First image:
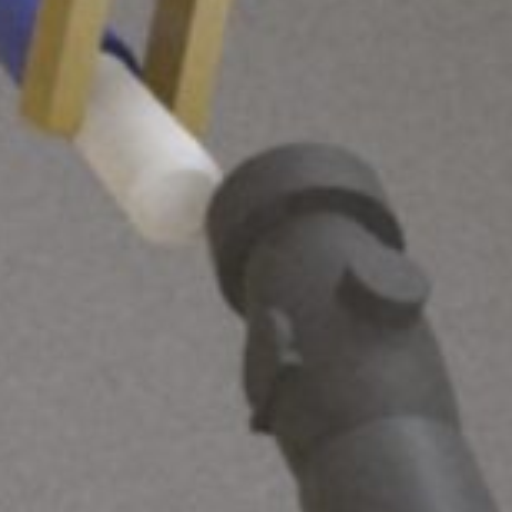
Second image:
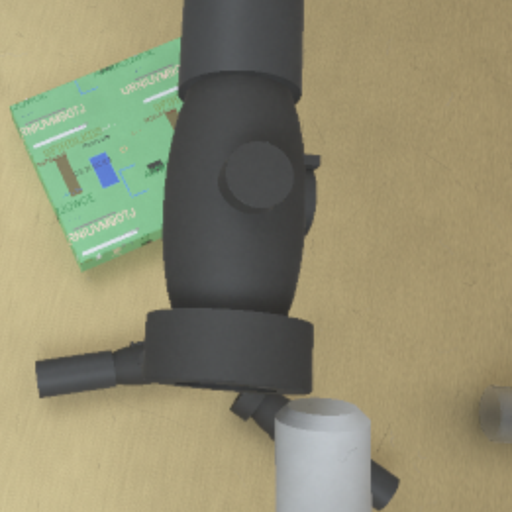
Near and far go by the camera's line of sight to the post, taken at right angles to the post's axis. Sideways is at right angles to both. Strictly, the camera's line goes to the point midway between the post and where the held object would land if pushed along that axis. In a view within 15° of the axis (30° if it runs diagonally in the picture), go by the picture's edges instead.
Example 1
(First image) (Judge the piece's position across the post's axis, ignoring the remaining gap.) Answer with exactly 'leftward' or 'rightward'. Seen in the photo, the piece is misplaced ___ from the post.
rightward
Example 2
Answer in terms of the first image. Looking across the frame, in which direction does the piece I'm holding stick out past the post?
To the right.
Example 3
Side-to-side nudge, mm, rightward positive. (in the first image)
-9.2 mm
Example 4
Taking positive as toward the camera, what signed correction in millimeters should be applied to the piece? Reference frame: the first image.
+10.0 mm
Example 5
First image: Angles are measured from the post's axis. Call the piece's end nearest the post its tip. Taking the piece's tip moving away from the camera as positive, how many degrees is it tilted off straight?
-4.2°
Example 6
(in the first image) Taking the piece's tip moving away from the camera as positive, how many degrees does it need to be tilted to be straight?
4.2°
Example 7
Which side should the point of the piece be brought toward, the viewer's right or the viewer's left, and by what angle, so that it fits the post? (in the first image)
The viewer's left, 16.3°
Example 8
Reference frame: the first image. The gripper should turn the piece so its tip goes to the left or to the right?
So the tip goes to the left.
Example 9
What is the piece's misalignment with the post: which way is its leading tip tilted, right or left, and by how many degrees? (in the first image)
Right, 16.3 degrees
